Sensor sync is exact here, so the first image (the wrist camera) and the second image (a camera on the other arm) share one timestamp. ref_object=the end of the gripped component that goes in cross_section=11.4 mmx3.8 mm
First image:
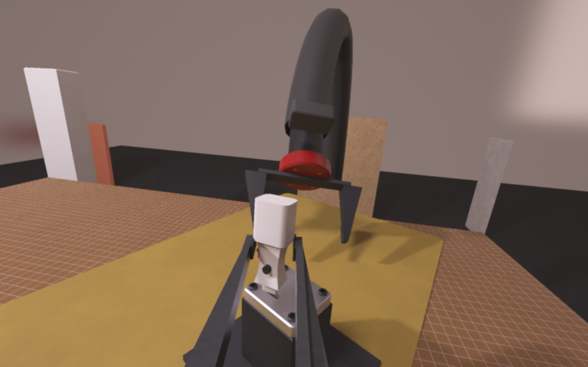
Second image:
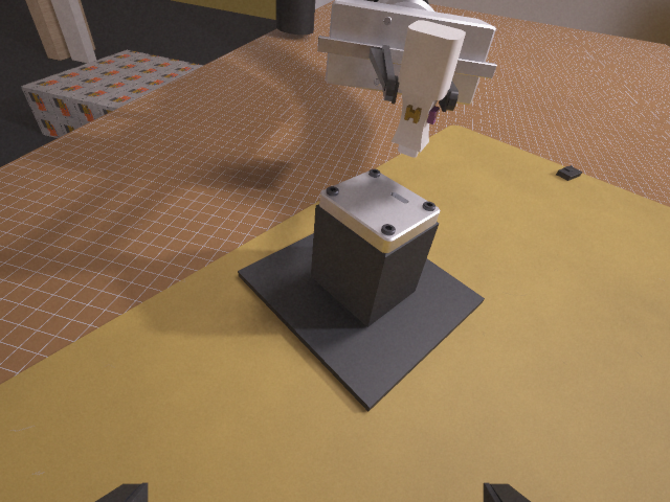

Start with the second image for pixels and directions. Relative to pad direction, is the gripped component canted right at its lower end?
Yes
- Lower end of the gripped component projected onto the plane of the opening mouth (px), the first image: [269, 313]
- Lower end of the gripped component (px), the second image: [407, 153]
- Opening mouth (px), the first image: [273, 294]
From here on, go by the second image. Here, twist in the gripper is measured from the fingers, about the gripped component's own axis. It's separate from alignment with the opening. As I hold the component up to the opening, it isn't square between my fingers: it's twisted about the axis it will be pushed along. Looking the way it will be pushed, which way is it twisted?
Clockwise
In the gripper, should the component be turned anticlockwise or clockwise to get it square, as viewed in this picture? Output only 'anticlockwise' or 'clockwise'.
anticlockwise
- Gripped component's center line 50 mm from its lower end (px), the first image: [275, 216]
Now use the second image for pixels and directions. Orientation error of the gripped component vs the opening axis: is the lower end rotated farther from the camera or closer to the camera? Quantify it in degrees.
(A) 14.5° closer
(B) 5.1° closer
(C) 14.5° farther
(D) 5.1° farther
D
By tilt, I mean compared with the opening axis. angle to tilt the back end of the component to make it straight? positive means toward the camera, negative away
-5.1°
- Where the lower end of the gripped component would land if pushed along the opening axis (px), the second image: [400, 181]
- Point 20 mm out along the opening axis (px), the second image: [407, 164]
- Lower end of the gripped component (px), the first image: [270, 290]
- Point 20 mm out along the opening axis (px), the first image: [274, 270]
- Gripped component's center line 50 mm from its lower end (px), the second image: [430, 56]
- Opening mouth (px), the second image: [399, 197]
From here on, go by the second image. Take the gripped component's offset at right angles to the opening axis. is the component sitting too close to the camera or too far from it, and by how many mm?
too far from the camera, 17.4 mm
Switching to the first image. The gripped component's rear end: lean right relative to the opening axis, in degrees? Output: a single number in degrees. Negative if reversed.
1.2
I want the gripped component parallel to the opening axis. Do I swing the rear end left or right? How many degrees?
Left, 1.2°
